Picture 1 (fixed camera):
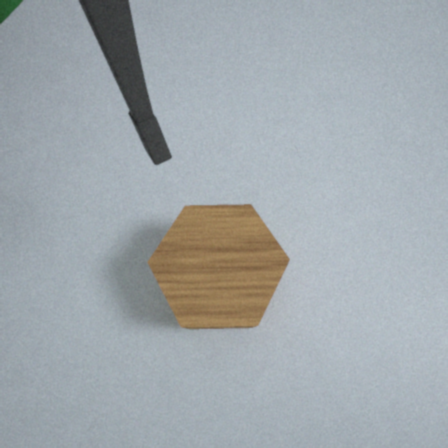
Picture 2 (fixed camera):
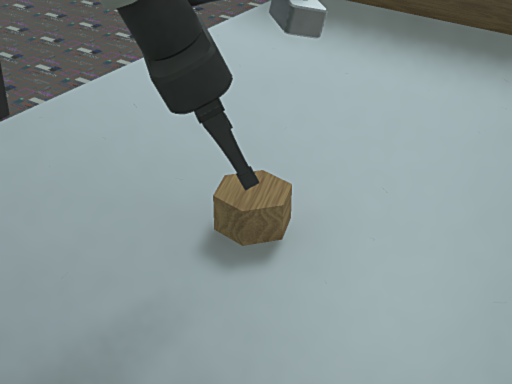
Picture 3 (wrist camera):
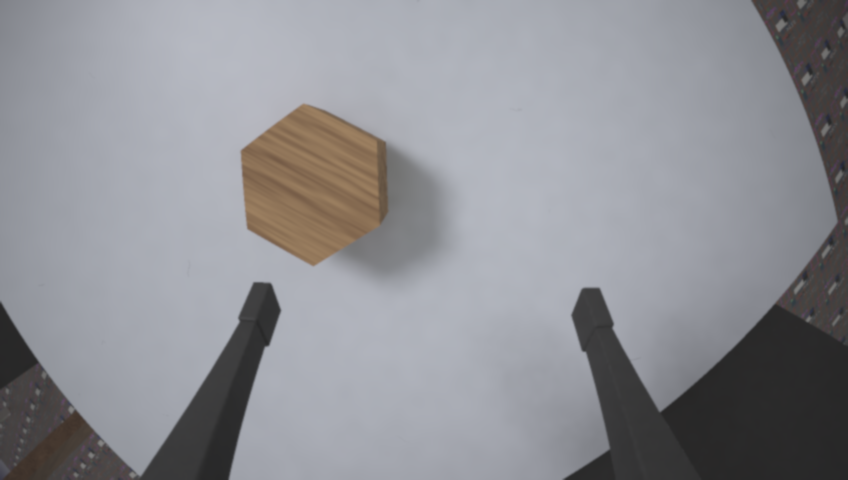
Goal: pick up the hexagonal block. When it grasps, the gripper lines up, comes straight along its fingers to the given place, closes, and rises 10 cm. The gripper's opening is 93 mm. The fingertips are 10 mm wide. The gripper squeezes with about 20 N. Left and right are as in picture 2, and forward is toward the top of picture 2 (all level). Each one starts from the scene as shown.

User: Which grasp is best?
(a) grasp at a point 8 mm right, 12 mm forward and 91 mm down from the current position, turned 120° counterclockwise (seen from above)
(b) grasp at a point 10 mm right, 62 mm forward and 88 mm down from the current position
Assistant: (b)

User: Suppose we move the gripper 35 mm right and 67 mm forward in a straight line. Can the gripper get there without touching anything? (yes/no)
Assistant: yes

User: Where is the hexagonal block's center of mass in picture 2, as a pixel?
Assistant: (253, 206)

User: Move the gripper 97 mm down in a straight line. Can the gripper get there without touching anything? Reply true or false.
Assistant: false

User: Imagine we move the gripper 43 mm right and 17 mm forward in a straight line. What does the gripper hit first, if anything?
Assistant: Nothing

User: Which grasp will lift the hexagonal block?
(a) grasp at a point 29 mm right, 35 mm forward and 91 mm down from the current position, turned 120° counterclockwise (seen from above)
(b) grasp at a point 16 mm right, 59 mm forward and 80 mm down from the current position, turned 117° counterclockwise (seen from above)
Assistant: (b)

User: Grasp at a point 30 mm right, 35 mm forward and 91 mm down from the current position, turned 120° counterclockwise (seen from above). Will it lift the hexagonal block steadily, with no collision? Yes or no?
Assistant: No

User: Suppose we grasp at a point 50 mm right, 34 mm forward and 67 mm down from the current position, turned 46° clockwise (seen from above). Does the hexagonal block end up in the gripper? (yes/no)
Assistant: no

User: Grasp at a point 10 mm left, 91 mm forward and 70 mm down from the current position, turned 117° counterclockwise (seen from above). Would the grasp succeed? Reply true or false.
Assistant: false

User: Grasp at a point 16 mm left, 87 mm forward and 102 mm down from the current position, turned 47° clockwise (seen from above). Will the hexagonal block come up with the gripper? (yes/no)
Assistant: no
